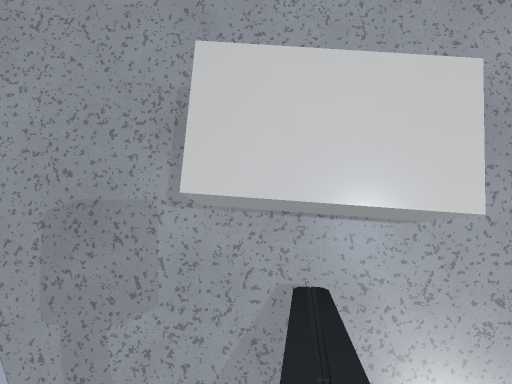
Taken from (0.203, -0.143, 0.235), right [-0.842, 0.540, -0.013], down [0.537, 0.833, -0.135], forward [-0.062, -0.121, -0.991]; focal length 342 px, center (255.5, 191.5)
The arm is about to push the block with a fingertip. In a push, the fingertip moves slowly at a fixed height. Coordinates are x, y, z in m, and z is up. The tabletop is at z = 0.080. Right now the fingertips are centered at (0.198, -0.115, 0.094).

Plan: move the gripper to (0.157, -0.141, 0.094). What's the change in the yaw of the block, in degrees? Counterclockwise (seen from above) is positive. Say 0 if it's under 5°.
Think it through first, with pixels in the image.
The push goes from (309, 291) to (356, 180).
In the image, it goes mostly up.
The center of mass is at (322, 141). Projected to the push's height, it's at (319, 147).
The push's line passes right of the center of mass.
Pushing up, right of the center of mass, turns it counterclockwise.
Answer: 15
